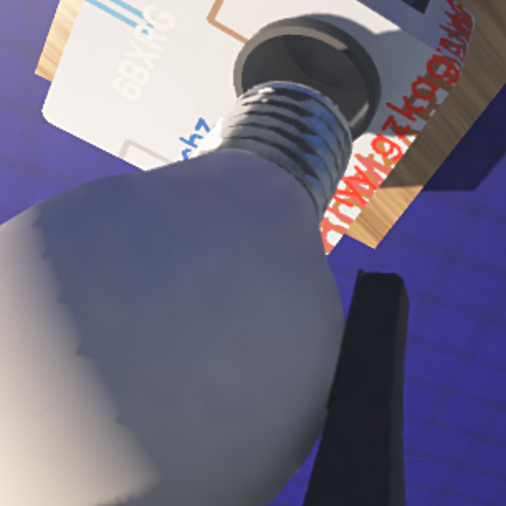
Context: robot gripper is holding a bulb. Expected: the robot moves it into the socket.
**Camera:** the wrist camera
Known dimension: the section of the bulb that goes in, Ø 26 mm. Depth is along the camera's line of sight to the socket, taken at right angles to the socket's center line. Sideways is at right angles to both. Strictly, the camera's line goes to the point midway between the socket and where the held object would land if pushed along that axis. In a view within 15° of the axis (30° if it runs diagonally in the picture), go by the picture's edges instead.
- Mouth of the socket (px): [305, 92]
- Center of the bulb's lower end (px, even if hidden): [294, 132]
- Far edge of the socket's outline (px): [278, 134]
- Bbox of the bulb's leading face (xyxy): [237, 82, 350, 177]
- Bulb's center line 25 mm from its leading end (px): [246, 208]

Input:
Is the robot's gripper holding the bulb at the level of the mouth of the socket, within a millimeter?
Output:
No
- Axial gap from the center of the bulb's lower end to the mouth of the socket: 9.5 mm
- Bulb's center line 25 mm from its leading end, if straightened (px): [246, 208]
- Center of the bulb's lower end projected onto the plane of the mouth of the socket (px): [308, 109]

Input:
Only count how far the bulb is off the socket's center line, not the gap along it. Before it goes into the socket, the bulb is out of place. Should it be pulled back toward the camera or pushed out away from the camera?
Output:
Pulled back

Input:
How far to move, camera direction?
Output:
3.4 mm toward the camera.

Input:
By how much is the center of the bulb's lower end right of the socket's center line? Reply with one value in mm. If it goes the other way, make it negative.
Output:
2.6

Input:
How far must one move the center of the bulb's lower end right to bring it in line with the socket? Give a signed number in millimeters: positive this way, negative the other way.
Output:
-2.6

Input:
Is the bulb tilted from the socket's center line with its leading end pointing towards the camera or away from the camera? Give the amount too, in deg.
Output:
0°
